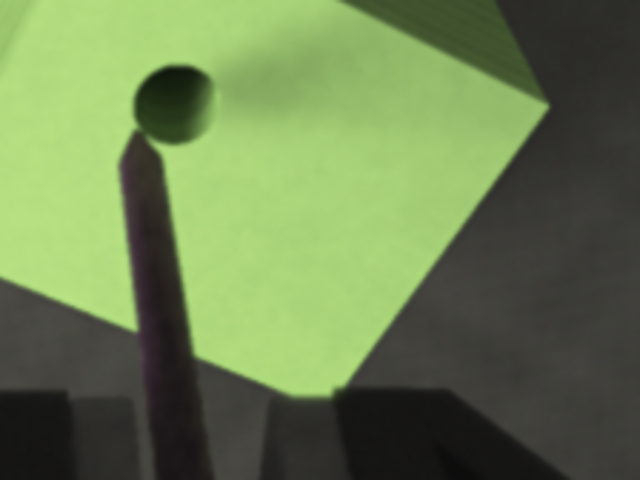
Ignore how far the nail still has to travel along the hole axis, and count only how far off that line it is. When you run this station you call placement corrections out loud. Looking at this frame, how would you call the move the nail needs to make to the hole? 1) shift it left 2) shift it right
2
